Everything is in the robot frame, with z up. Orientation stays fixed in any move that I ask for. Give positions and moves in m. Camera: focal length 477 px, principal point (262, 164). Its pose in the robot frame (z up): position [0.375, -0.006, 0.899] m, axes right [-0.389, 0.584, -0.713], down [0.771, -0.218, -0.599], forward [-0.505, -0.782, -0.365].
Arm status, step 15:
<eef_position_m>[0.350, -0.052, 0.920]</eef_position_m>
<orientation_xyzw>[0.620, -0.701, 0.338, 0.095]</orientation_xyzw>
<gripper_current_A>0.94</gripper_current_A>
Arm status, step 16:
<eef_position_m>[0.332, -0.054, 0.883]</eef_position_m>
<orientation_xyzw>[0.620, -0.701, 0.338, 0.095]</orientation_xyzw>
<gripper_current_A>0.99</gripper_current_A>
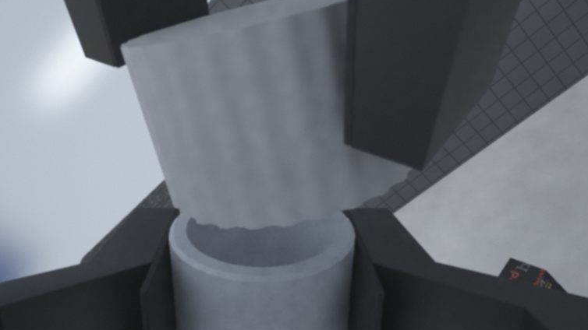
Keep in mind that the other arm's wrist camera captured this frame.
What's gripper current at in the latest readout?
0.99 A

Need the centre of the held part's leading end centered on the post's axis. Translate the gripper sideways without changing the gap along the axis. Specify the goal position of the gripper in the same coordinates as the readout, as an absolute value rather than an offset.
[0.331, -0.059, 0.886]
